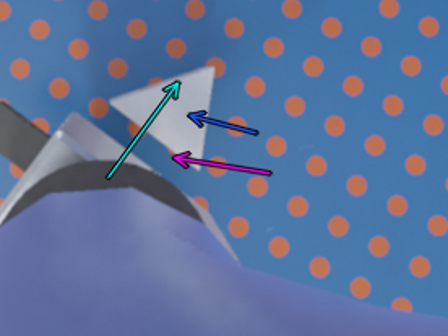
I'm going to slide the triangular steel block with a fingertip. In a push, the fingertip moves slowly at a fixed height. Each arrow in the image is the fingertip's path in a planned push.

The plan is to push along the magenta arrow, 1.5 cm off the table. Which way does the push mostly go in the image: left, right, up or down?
left

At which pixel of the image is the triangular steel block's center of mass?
[171, 111]

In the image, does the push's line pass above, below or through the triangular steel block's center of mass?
Below it

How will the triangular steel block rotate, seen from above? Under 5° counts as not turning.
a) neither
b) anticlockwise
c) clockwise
c
